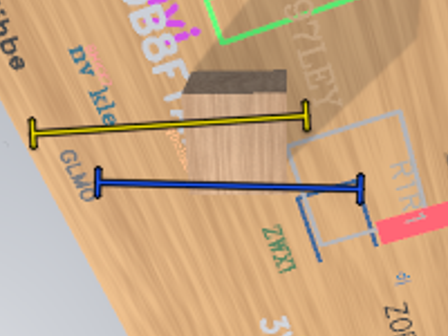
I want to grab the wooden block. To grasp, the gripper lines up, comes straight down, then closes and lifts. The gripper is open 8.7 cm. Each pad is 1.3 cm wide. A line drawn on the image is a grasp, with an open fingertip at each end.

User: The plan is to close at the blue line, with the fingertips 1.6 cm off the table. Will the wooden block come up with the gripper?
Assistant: Yes
